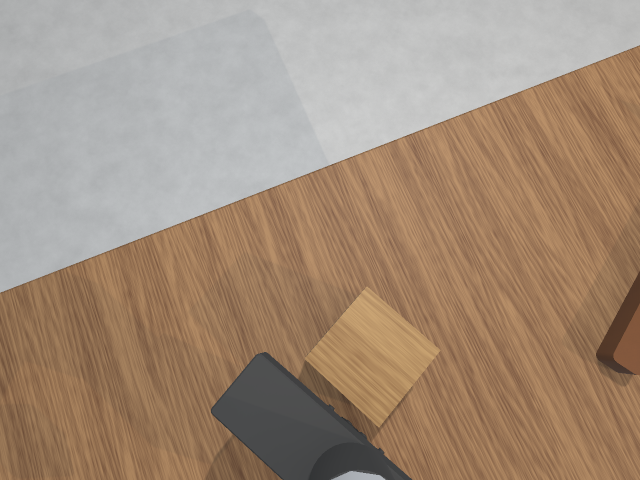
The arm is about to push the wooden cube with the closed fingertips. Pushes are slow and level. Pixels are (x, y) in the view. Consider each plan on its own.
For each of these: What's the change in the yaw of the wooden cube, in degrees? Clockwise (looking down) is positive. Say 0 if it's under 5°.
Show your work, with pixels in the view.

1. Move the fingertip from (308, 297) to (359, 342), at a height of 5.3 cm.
Center of mass: (367, 352)
The line of the push goes through the center of mass.
That leaves almost no lever to turn it.
Answer: 0

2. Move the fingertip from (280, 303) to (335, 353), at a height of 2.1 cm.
Center of mass: (367, 352)
Looking along the push, its line passes 1.6 cm right of the center of mass.
Pushing on the right turns it counterclockwise.
Answer: -13
